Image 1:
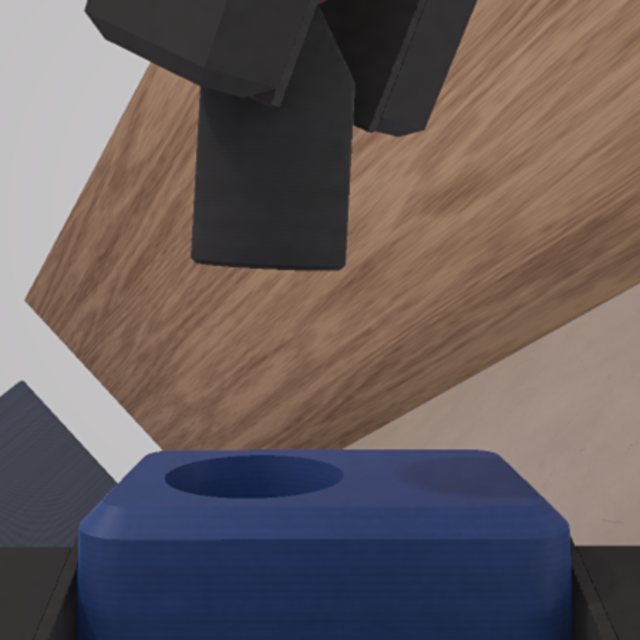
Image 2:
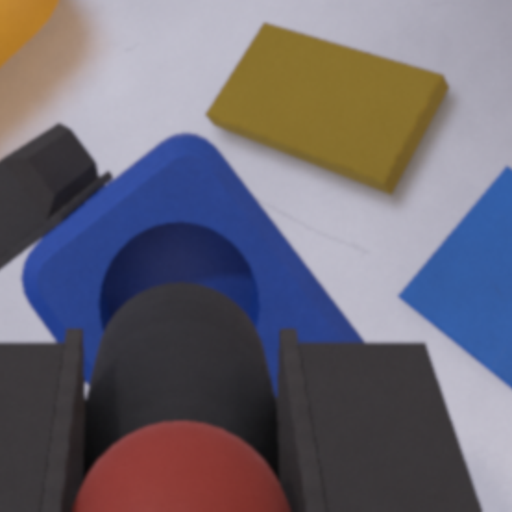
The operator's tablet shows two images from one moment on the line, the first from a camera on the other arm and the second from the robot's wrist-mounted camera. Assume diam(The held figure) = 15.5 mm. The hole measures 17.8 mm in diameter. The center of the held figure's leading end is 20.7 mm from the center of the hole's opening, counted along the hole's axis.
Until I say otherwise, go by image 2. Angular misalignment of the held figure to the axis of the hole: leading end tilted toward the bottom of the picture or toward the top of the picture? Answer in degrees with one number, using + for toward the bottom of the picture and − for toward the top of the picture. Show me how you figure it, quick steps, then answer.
Leading end at (180, 368)
20 mm back along its center line: (181, 459)
If it were straight, that would be at (182, 437)
The difference has a component of 22.0 px toward the bottom of the picture
At about 14.72 px/mm, that's 22.0 / 14.72 = 1.5 mm
Its rear end leans asin(1.5 / 20) = 4° that way, so its leading end points toward the top of the picture
So: -4
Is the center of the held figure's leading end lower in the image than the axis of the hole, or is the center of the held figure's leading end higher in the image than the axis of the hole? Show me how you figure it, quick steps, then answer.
Leading end at (180, 368), hole at (179, 304)
Gap along the axis ≈ 20.7 mm
Pushed straight in, it lands at (179, 320)
Its miss has a component of 16.2 px toward the bottom of the picture
Scale that way ≈ 9.45 px/mm
Offset = 16.2 / 9.45 = 1.7 mm
So: Lower
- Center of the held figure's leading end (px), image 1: (268, 266)
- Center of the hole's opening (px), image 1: (254, 474)
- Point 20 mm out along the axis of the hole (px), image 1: (255, 273)
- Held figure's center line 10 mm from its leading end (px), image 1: (273, 166)
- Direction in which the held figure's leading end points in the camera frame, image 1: [-0.05, 1.00, -0.02]
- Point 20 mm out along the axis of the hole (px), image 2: (180, 346)
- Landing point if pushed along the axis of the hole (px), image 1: (268, 477)
